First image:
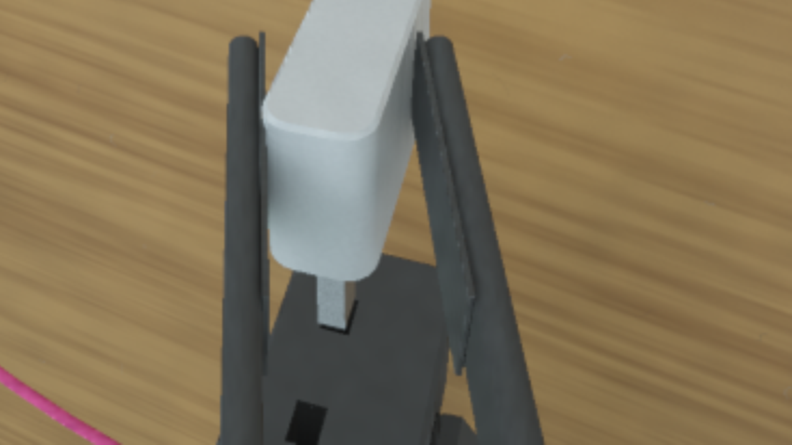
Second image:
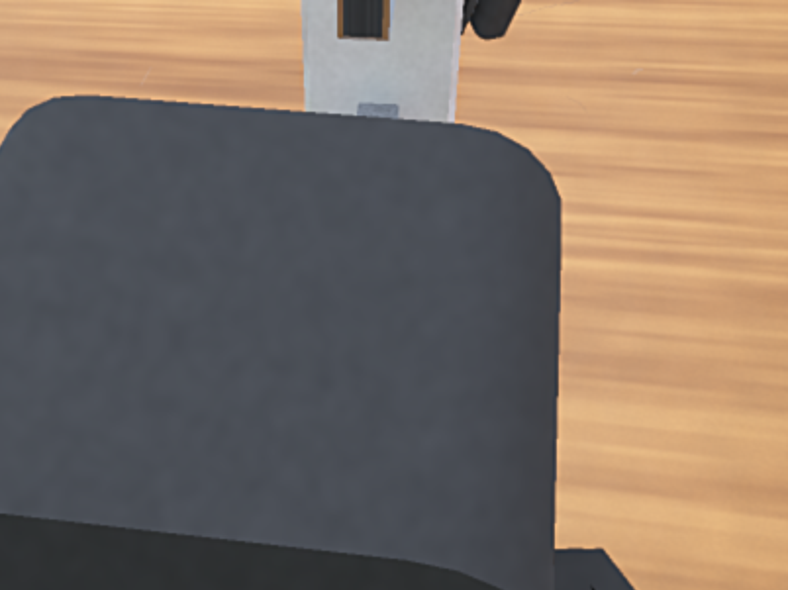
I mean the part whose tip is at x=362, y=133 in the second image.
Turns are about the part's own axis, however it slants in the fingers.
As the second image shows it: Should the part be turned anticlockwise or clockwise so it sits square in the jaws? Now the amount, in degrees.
Clockwise, 19 degrees
